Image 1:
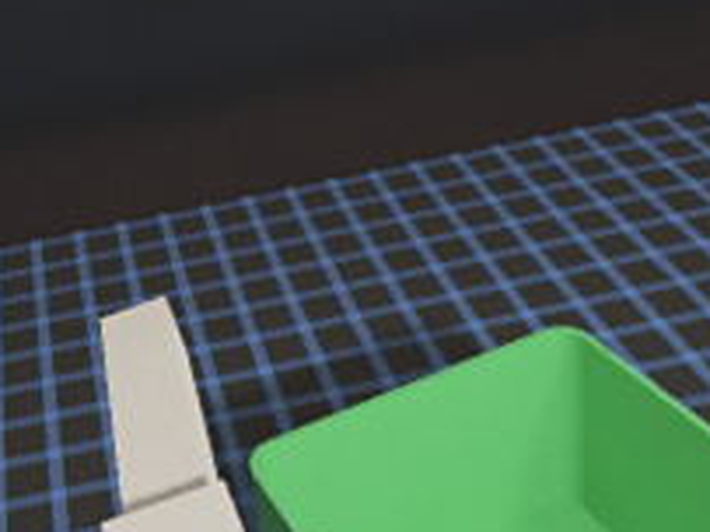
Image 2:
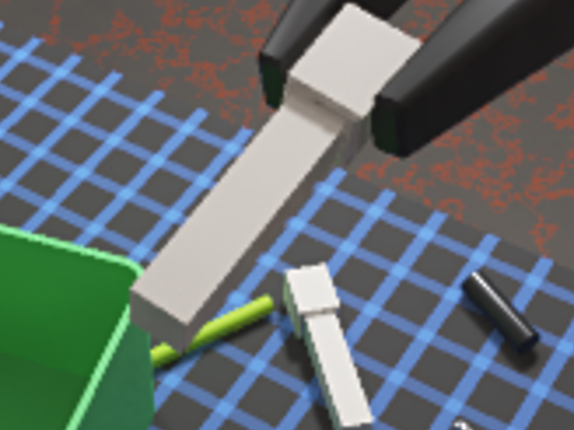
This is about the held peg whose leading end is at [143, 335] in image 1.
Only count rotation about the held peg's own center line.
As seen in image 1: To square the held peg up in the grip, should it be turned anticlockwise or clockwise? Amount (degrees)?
Clockwise, 20°
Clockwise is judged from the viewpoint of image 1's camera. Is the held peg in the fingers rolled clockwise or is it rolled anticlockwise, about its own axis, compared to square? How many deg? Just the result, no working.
Anticlockwise, 20°
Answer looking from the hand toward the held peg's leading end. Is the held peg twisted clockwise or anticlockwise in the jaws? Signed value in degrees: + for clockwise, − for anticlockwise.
-20
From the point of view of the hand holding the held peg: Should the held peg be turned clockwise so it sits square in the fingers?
Yes
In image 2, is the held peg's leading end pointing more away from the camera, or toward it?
Toward
